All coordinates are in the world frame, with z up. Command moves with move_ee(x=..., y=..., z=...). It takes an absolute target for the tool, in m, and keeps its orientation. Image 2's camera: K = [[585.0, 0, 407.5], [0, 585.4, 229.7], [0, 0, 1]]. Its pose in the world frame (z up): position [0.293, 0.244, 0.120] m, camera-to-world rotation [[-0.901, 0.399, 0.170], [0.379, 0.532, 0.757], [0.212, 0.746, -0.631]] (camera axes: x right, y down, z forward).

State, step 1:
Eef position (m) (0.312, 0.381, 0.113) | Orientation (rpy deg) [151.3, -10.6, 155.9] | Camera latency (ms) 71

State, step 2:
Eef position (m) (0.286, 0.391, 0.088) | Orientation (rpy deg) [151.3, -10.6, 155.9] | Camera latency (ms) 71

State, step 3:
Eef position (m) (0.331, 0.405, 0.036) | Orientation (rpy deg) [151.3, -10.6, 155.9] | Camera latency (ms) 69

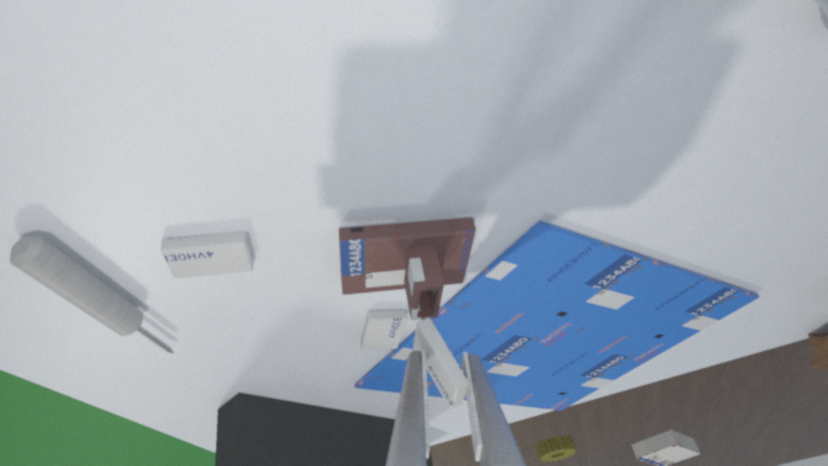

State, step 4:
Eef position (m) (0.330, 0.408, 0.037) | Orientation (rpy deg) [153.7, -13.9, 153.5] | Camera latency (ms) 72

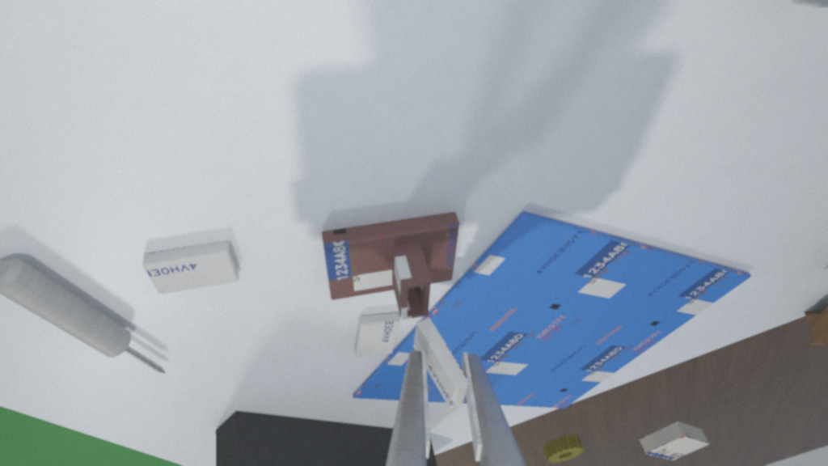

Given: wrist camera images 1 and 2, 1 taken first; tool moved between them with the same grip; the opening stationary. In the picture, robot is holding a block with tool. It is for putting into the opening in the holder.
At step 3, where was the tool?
(0.331, 0.405, 0.036)
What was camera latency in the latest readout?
72 ms
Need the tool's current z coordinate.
0.037 m
